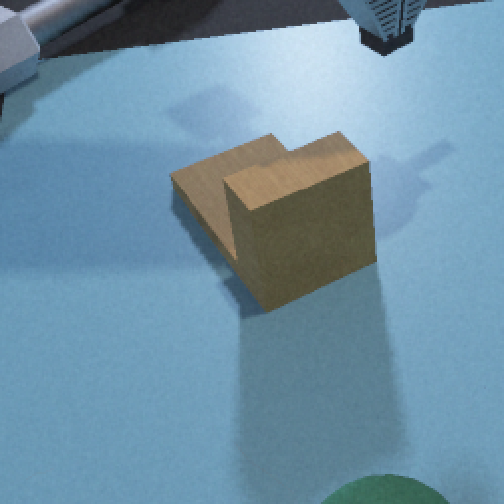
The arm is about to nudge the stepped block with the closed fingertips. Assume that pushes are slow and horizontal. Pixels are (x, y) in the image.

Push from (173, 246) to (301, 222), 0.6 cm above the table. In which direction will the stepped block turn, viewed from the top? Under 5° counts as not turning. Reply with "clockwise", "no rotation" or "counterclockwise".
clockwise

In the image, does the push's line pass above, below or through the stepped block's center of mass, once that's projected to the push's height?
Above it

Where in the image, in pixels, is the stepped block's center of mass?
(286, 214)

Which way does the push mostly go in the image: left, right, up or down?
right
